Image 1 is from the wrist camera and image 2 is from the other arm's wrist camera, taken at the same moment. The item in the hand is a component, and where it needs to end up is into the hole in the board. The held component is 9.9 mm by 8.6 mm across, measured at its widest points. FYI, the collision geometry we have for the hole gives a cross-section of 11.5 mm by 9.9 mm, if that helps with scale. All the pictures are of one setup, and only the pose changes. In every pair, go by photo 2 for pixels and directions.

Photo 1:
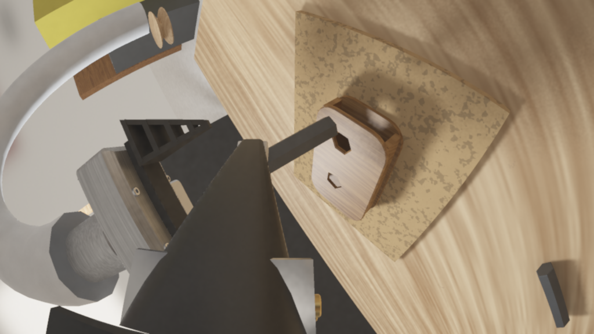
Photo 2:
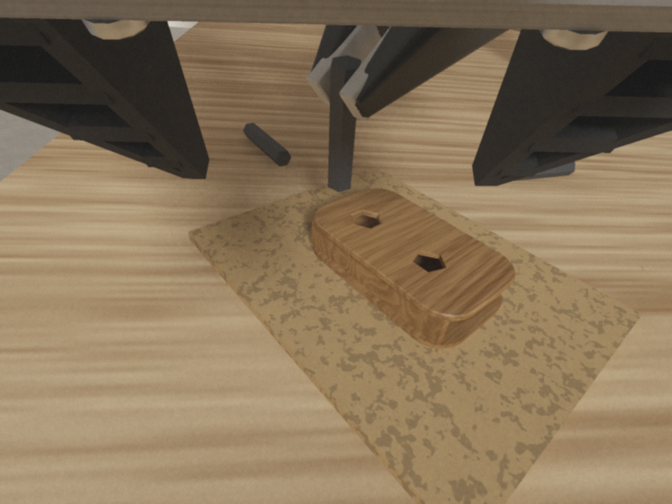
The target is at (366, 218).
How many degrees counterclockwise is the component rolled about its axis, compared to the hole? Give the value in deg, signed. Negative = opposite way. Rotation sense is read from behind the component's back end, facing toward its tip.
-14
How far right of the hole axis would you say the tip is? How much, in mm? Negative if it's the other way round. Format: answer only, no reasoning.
-11.6
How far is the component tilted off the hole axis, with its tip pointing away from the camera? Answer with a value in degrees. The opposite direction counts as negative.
11
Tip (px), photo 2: (339, 184)

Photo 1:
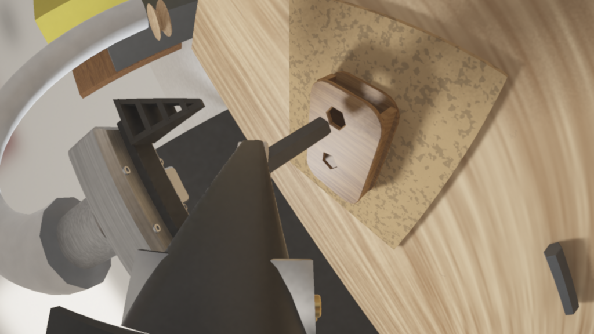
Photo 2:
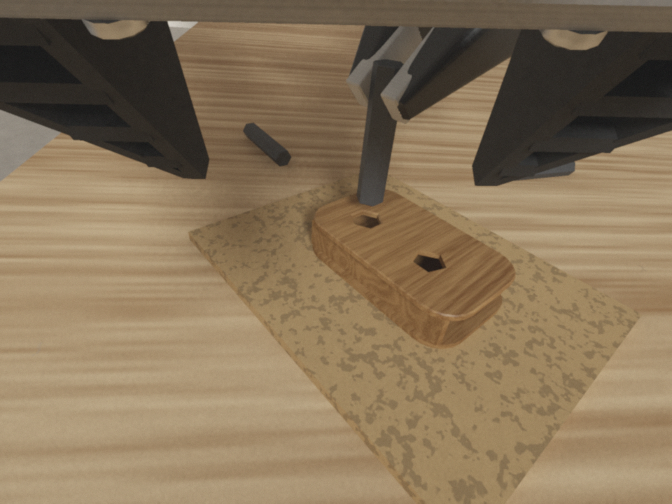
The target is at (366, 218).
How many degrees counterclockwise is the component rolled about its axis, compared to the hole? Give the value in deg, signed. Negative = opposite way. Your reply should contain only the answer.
0
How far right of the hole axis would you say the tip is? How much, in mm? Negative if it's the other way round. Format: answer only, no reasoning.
0.0
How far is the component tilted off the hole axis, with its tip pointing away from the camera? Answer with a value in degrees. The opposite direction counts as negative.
0
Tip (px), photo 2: (369, 199)

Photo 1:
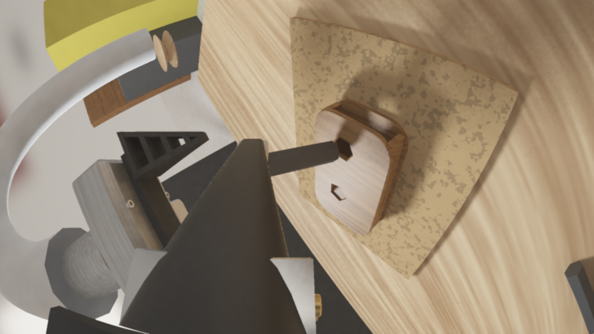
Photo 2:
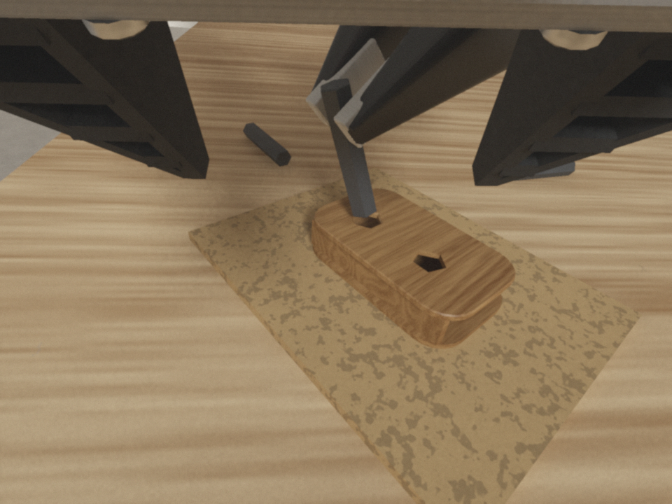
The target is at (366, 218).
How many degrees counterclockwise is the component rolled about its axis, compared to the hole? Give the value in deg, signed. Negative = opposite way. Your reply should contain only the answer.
-7
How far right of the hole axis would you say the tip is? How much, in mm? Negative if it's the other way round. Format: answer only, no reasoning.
-1.2
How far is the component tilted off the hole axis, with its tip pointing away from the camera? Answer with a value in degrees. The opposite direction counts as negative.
4
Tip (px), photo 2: (364, 210)

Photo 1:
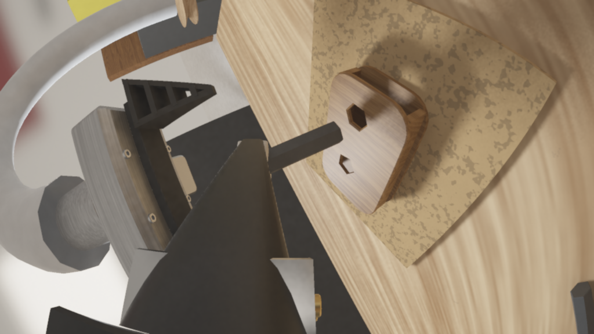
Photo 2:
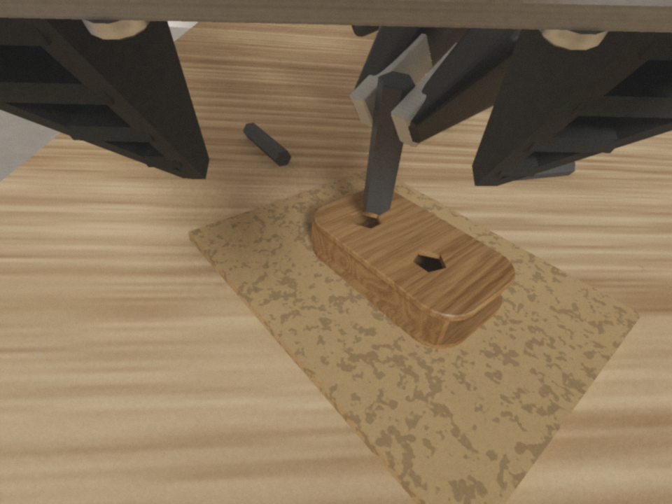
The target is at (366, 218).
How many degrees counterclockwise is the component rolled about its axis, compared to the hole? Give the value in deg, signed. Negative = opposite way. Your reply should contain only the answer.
0
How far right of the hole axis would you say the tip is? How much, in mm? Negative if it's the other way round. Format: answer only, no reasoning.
2.7
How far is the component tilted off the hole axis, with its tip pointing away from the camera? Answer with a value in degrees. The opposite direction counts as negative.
13
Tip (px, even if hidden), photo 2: (376, 206)

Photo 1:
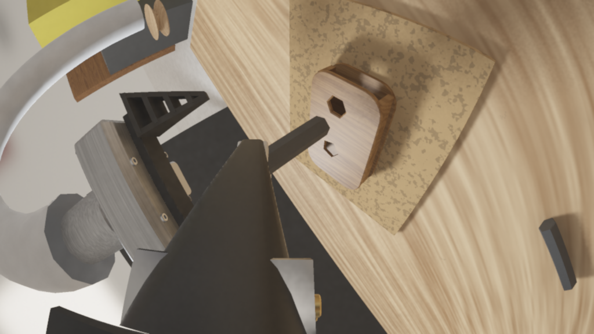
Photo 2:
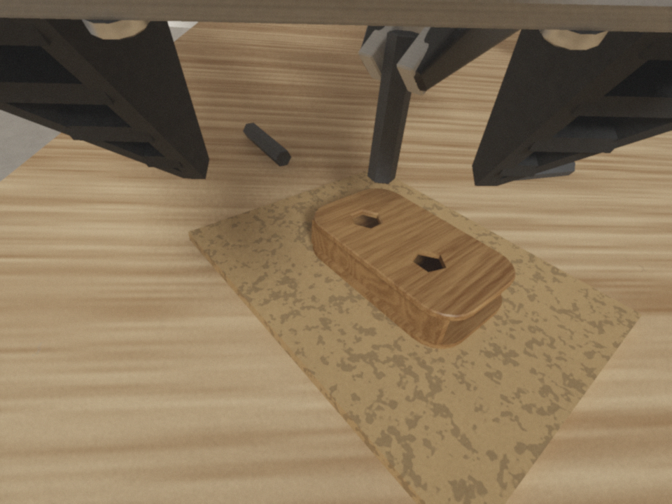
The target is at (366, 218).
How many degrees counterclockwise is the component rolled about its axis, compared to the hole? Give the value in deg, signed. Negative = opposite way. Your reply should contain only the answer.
17
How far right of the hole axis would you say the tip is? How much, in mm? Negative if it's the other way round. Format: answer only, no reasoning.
2.9
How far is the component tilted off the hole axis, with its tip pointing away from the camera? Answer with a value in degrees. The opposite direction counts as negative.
0
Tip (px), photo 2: (381, 178)
